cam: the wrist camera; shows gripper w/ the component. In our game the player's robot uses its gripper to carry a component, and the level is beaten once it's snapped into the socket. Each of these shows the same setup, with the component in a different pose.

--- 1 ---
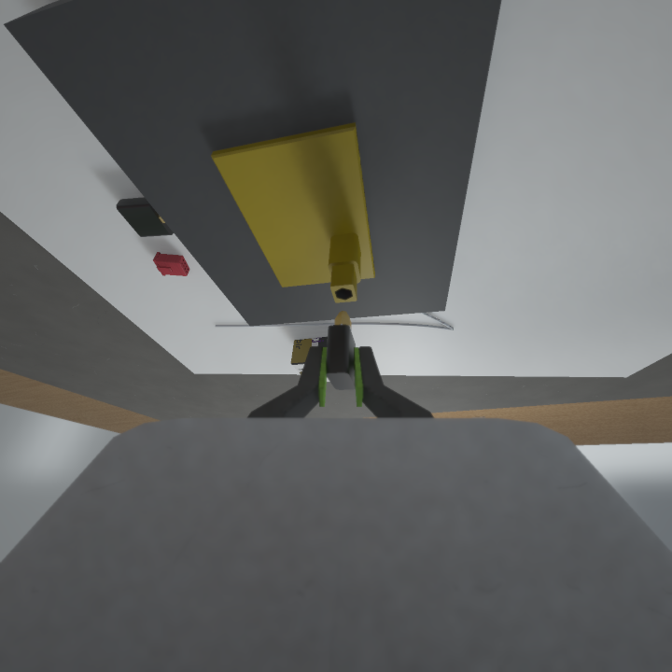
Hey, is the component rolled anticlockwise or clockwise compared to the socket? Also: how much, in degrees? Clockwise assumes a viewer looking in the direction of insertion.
1 deg clockwise

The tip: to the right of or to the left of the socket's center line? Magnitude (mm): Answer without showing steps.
0.1 mm right
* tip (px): (343, 312)
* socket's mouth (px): (343, 294)

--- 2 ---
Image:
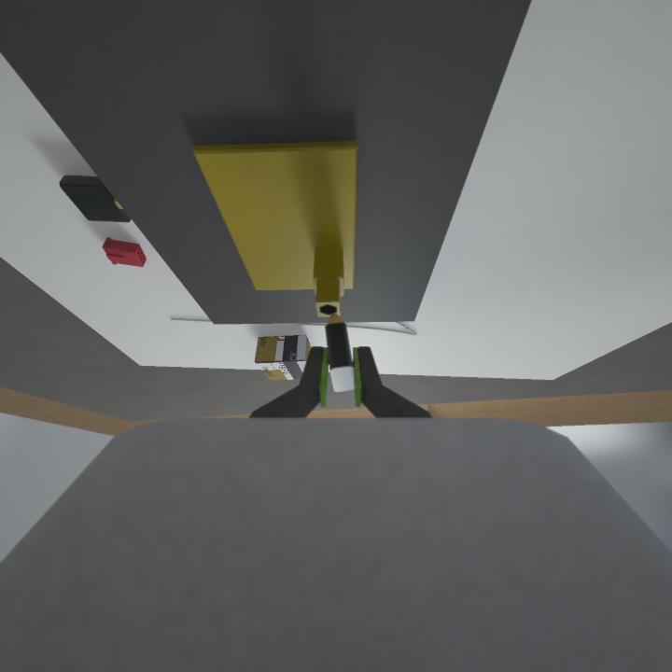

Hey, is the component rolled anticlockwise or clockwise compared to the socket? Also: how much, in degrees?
2 deg anticlockwise

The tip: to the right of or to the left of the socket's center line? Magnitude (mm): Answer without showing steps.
3.0 mm right
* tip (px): (334, 315)
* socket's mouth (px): (328, 309)

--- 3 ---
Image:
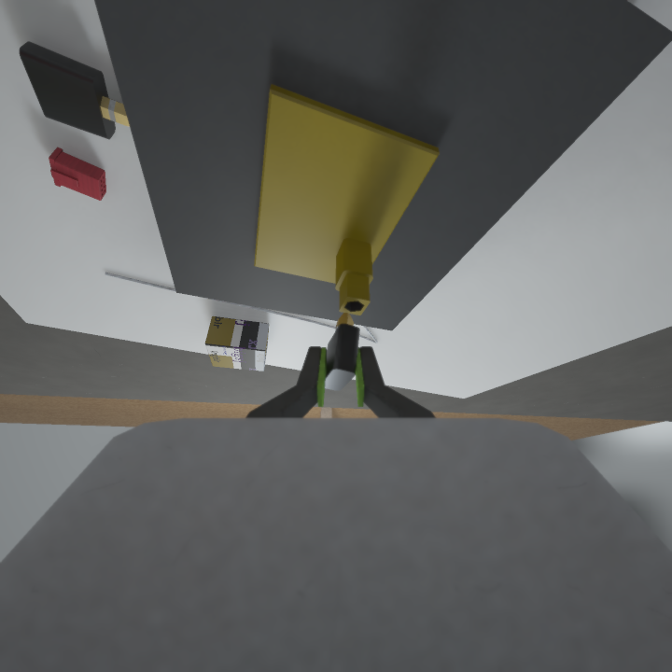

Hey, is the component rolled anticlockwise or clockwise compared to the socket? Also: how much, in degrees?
1 deg anticlockwise

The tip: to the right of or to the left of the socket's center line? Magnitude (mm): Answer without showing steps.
4.0 mm left
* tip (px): (346, 314)
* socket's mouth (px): (354, 306)

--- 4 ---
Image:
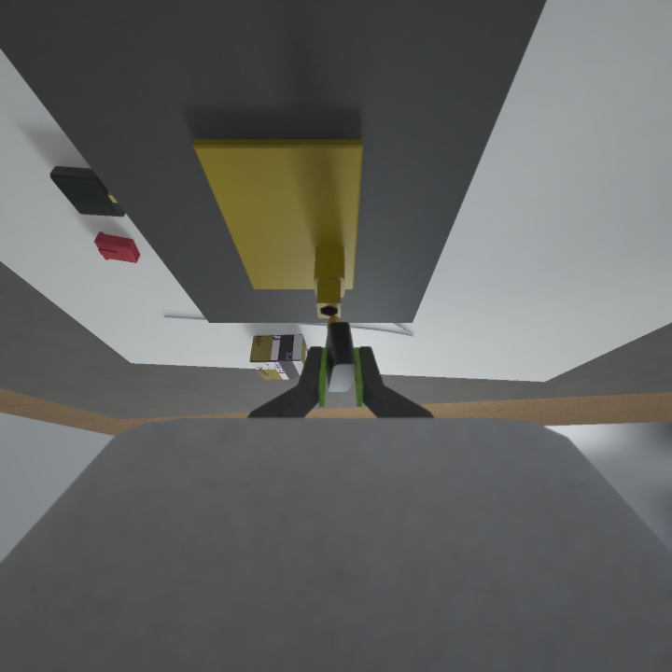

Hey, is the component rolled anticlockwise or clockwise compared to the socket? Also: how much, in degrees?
8 deg clockwise

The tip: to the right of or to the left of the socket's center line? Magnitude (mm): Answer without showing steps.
2.4 mm right
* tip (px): (333, 317)
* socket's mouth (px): (329, 311)
